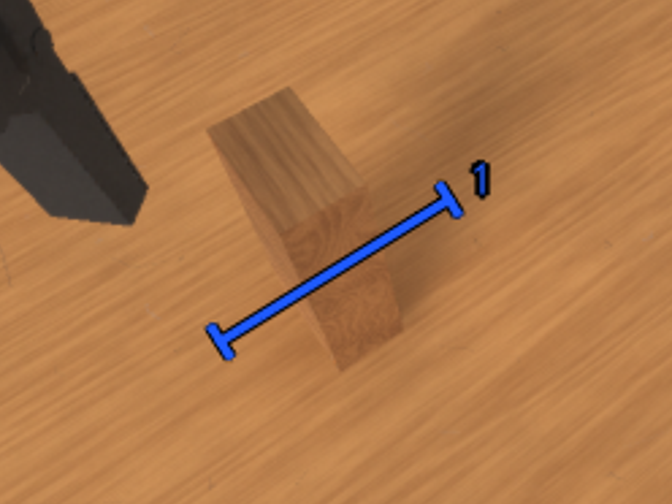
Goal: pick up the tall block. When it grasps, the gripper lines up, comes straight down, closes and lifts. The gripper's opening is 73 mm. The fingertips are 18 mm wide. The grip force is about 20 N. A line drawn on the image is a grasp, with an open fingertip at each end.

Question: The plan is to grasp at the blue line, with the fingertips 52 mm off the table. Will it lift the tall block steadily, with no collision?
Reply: Yes
